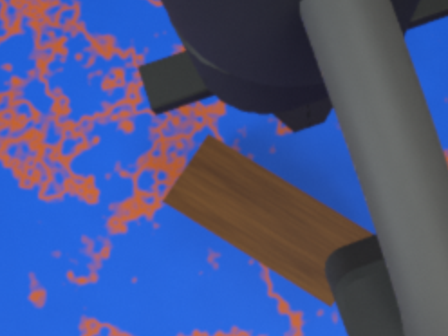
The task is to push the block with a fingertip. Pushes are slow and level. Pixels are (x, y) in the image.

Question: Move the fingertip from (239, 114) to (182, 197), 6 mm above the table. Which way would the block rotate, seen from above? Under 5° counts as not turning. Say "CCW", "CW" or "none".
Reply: CCW
